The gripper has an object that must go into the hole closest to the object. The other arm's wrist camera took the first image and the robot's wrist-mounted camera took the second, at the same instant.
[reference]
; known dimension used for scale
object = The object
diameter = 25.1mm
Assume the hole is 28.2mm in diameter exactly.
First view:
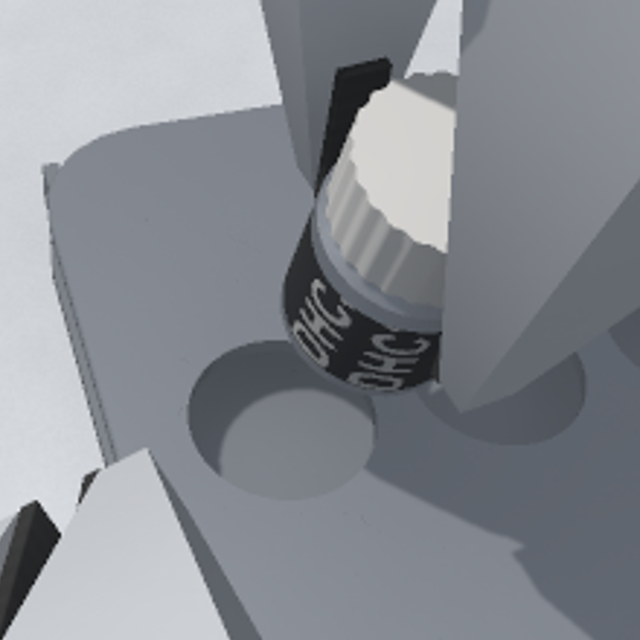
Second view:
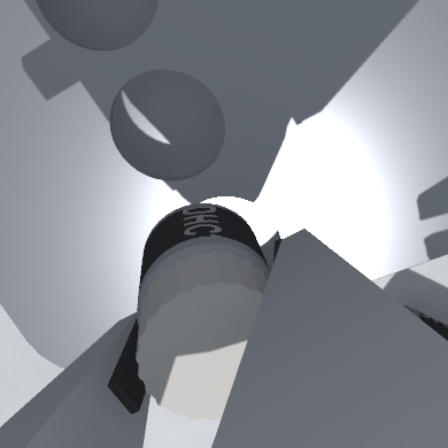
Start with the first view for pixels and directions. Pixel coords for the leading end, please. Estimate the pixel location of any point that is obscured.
(368, 316)
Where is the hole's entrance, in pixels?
(282, 416)
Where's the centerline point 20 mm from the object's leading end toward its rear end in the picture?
(408, 245)
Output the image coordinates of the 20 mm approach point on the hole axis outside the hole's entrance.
(298, 333)
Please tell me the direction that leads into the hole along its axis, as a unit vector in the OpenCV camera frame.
[-0.07, 0.66, 0.75]
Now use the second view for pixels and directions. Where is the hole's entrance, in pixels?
(228, 245)
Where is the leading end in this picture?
(201, 253)
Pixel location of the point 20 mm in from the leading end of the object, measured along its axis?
(207, 295)
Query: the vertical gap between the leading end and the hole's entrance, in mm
21.3
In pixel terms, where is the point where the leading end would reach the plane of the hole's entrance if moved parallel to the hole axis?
(213, 213)
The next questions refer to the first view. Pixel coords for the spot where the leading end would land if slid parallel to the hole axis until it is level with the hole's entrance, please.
(345, 404)
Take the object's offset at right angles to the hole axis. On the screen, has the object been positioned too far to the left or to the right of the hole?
It has been positioned too far to the right.
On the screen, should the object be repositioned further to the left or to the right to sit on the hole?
It should be repositioned further to the left.
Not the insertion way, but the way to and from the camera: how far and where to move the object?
4.6 mm closer to the camera
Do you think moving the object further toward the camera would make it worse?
No
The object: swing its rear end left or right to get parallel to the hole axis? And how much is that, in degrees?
7 degrees left
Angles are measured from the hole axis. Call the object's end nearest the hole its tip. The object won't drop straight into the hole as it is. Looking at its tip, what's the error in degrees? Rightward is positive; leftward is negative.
-7°
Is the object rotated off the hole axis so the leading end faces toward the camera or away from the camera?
away
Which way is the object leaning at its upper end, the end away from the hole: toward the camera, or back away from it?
Toward the camera
